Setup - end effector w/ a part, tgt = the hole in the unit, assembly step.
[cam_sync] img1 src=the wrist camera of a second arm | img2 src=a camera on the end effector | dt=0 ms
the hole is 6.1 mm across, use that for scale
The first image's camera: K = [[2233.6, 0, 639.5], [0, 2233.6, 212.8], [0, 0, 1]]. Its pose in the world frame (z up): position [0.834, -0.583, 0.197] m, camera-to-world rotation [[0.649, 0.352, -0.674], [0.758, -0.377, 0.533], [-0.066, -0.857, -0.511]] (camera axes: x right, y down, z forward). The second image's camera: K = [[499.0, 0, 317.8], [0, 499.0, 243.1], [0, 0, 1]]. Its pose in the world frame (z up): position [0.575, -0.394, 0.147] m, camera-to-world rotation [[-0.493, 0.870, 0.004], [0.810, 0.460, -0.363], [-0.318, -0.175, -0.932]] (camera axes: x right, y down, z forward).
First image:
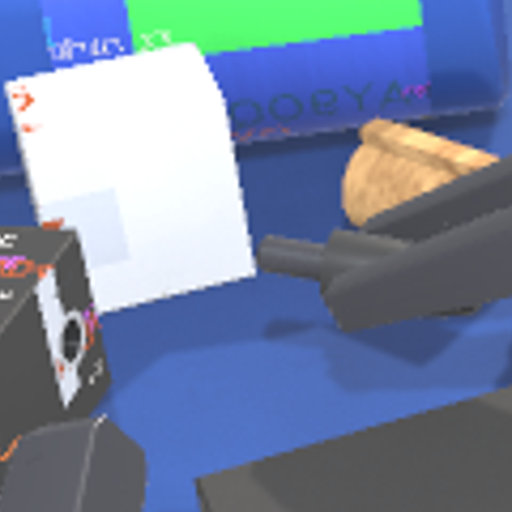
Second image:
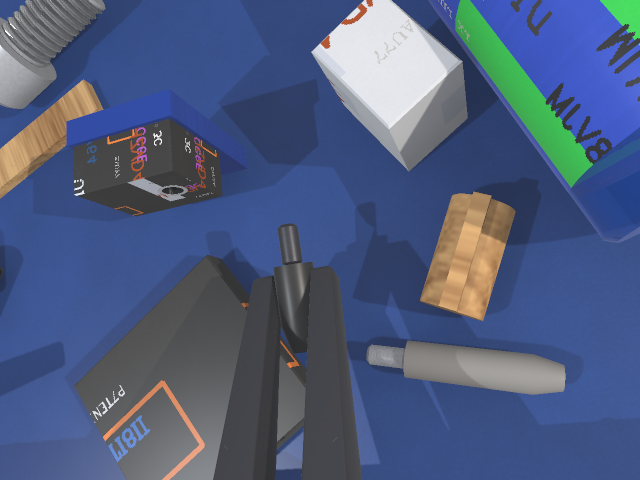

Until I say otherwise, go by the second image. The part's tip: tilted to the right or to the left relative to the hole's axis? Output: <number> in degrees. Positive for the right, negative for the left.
-3

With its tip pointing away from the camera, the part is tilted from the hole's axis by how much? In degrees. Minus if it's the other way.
-7

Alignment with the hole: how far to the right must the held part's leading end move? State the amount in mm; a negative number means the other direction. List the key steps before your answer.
Tip at (287, 224), hole at (172, 190)
Gap along the axis ≈ 15.5 mm
Pushed straight in, it lands at (281, 171)
Its miss has a component of 109.5 px to the right
Scale that way ≈ 3.61 px/mm
Offset = 109.5 / 3.61 = 30.3 mm
Final answer: -30.3

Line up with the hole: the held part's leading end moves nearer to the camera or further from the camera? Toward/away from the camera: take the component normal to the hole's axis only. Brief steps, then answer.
The second image: tip at (287, 224), hole at (172, 190)
The first image: tip at (260, 252), hole at (71, 340)
Let g be the gap along the axis, d the offset away from the second image's camera, and s the offset to the right in the second image
s ≈ 30.3 mm
In the second image it looks 9.9 mm out along the axis: 0.94 g + 0.34 d - 0.04 s = 9.9
In the first image it looks -14.6 mm across the axis (down is positive): 0.99 d - 0.15 s = -14.6
Solving: g = 15.5 mm, d = -10.2 mm
Final answer: Further
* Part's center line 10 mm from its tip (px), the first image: (324, 263)
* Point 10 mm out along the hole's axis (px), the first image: (139, 344)
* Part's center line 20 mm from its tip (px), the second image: (297, 298)
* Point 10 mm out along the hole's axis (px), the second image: (174, 224)
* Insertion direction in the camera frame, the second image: [-0.12, -0.97, 0.22]
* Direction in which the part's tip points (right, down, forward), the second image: [-0.15, -0.98, 0.09]
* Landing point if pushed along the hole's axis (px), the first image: (162, 247)
